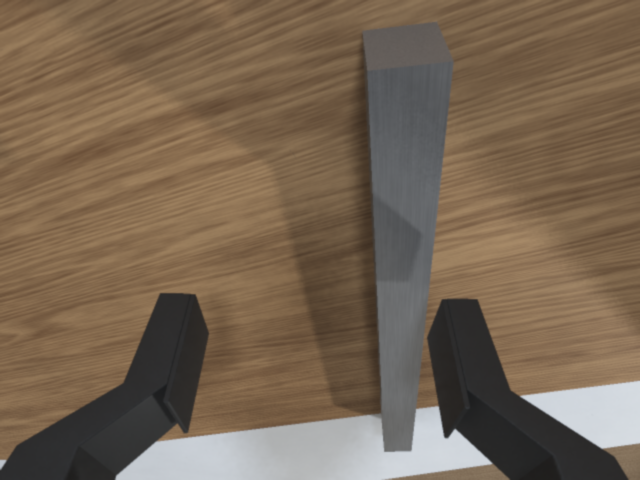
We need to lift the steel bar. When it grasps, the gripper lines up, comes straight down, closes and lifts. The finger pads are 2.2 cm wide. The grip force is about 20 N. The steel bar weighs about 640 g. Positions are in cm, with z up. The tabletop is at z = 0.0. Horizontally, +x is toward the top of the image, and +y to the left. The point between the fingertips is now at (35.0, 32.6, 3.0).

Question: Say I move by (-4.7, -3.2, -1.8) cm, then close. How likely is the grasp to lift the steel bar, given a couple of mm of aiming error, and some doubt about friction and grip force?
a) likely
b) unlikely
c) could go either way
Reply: a

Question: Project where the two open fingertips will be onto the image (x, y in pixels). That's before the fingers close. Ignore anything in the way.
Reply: (310, 339) and (481, 342)
